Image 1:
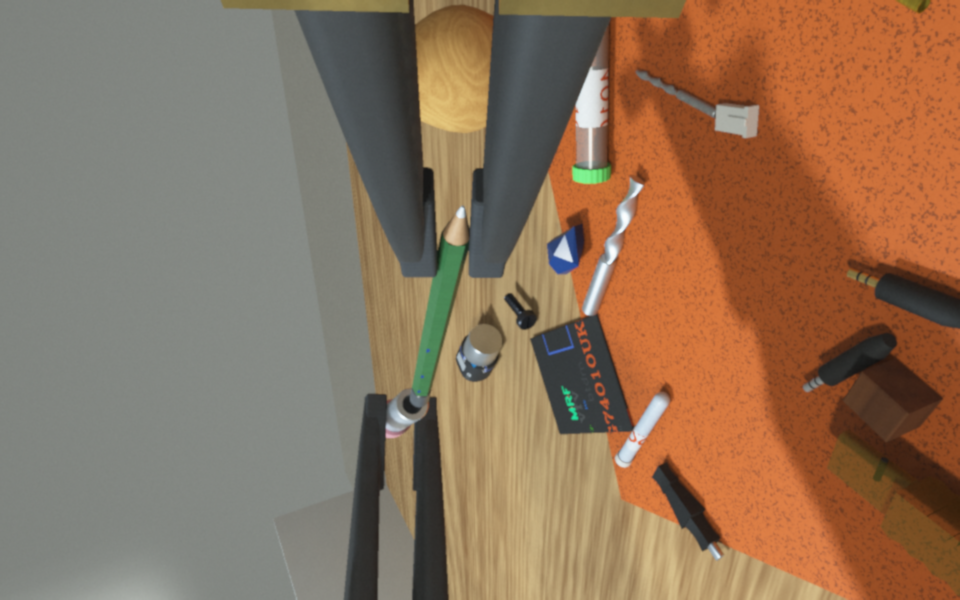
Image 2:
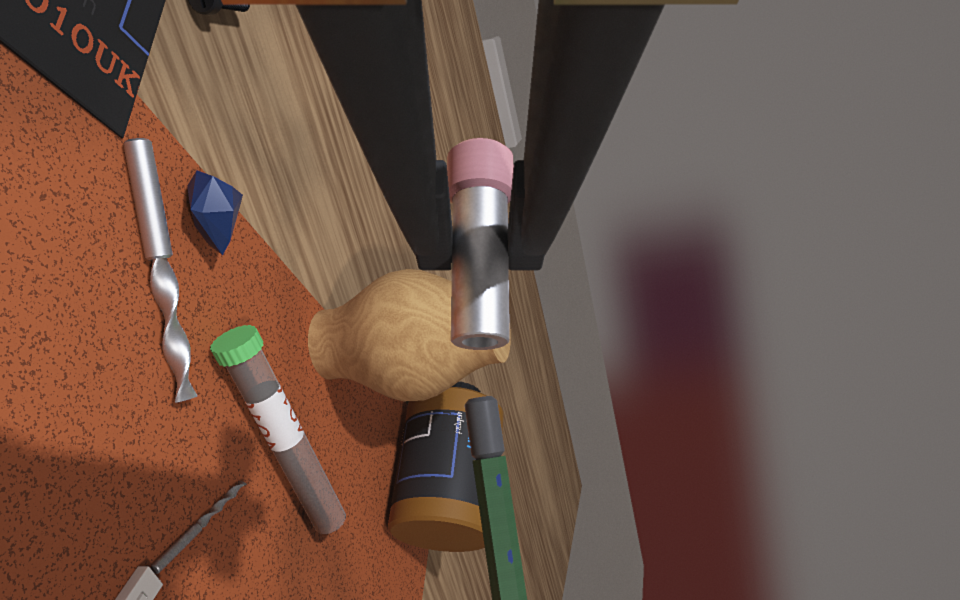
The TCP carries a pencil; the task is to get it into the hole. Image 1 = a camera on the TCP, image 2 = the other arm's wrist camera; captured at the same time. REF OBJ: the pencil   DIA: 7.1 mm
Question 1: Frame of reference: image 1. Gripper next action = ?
Tilt the pencil's rear end 8° to the right and 9° toward the bottom of the picture, pivoting on its leading end. Then slide it straight in.

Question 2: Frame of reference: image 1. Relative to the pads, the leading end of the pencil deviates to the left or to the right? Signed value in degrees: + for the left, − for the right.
+6
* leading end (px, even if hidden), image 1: [419, 398]
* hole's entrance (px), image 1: [412, 404]
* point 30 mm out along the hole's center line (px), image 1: [430, 390]
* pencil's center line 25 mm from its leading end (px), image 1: [424, 375]
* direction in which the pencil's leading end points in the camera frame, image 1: [-0.15, 0.43, 0.89]
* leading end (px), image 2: [480, 397]
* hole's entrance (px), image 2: [480, 342]
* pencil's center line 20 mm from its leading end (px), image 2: [494, 492]
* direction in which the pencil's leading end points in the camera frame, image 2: [-0.15, -0.97, 0.19]
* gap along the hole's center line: 12.4 mm
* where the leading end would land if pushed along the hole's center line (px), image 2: [480, 342]
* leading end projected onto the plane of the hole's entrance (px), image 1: [412, 404]
